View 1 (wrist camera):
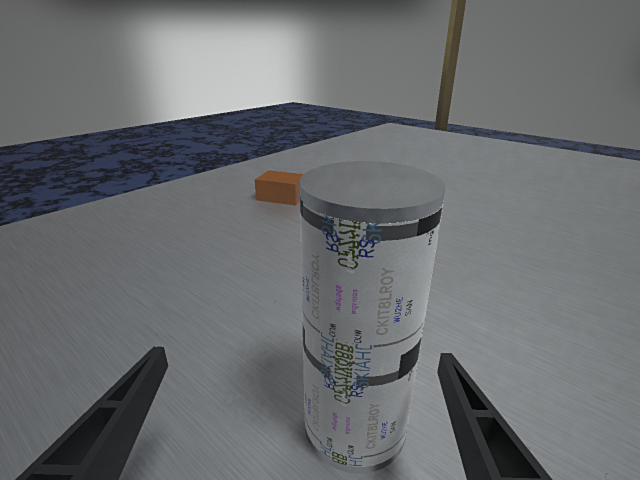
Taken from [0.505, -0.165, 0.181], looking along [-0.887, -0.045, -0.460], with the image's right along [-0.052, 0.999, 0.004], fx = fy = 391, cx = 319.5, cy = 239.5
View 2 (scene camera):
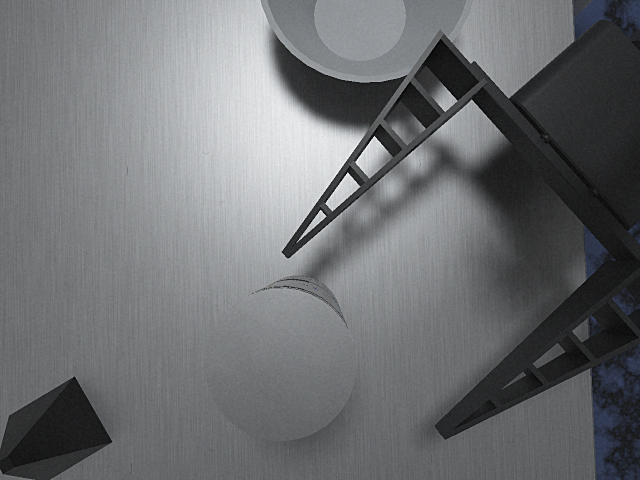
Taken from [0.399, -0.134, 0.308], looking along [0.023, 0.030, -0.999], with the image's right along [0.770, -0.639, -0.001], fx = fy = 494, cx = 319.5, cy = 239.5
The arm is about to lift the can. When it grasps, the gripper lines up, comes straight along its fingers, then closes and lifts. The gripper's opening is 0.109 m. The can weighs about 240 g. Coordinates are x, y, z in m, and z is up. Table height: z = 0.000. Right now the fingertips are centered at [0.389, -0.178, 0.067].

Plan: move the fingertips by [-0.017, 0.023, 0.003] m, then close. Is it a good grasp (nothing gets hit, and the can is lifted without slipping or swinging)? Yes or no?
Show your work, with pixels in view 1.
Open fingertips: [233, 325] and [486, 330]
Their height above the table: 0.070 m
Way in: clear.
The fingers overlap it by 0.020 m from their tips.
Width at the pads: 0.050 m
Once gripped, the pads press on it about 15° from head-on.
Weight: about 240 g
Center of mass: [361, 323]
The pads can hold that.
Answer: Yes

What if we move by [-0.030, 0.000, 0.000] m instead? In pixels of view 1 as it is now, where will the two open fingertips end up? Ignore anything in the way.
[191, 310] and [425, 315]

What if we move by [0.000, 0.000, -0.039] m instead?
[181, 422] and [426, 428]
